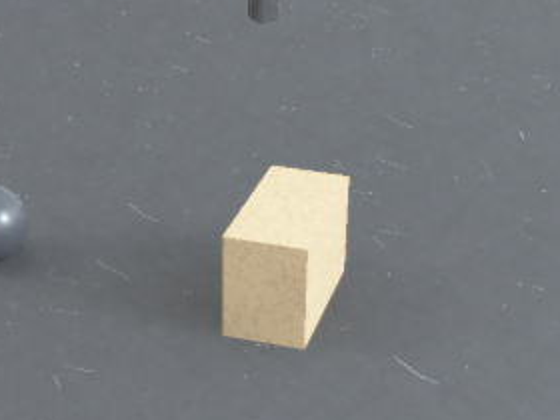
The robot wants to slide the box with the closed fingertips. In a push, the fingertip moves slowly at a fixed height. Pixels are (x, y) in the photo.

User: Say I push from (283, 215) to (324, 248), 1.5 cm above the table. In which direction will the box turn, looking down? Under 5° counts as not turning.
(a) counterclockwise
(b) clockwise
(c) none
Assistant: b
